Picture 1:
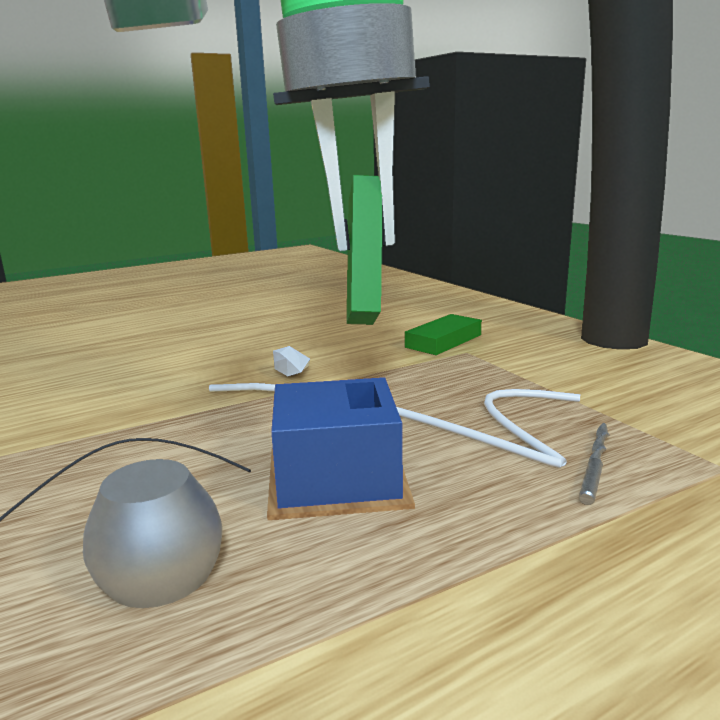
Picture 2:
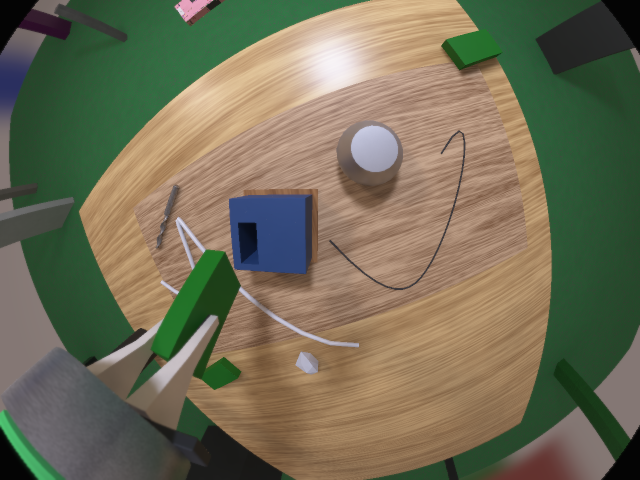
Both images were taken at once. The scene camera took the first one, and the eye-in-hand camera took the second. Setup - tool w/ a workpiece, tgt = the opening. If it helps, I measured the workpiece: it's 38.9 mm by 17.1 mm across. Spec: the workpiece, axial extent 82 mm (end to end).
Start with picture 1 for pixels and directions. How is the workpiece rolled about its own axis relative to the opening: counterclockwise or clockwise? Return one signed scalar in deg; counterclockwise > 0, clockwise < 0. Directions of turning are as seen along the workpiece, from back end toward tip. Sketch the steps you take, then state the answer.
Across its tip, its midline runs from (348, 318) to (376, 318)
Matched to the opening, that would run from (348, 318) to (376, 318)
So it's rolled about 0°
Answer: 0

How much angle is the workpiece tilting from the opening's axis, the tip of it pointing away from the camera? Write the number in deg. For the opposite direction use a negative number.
-28

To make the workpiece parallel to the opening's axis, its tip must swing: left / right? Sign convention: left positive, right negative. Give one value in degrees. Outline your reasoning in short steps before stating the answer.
Tip at (362, 318)
50 mm back along its center line: (363, 238)
If it were straight, that would be at (360, 234)
The difference has a component of 3.6 px right
At about 1.68 px/mm, that's 3.6 / 1.68 = 2.1 mm
Its back end leans asin(2.1 / 50) = 2° that way, so its tip points left
Answer: -2

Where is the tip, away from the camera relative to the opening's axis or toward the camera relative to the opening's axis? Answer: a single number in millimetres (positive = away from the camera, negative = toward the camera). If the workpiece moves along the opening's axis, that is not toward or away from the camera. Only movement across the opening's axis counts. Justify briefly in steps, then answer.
Picture 1: tip at (362, 318), opening at (362, 394)
Picture 2: tip at (224, 268), opening at (248, 243)
Let g be the gap along the axis, d the offset away from picture 1's camera, and s the offset to the right in picture 1
s ≈ 1.5 mm
In picture 1 it looks 45.9 mm out along the axis: 0.92 g + 0.39 d = 45.9
In picture 2 it looks 4.2 mm across the axis (down is positive): 0.77 d - 0.64 s = 4.2
Solving: g = 47.1 mm, d = 6.7 mm
Answer: 6.7

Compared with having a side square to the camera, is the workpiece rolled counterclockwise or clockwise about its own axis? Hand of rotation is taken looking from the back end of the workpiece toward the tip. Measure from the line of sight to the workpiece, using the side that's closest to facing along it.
counterclockwise

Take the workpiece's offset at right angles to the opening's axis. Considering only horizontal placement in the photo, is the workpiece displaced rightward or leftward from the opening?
It's displaced rightward.

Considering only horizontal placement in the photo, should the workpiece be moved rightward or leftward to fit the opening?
It should be moved leftward.
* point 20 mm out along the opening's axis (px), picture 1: (361, 364)
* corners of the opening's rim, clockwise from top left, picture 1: (345, 383), (373, 381), (381, 407), (350, 409)
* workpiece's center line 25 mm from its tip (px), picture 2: (210, 294)
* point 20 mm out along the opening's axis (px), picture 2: (239, 250)
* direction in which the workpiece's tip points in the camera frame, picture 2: [0.16, -0.66, 0.73]
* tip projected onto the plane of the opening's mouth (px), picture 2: (246, 250)
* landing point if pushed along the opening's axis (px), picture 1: (364, 390)
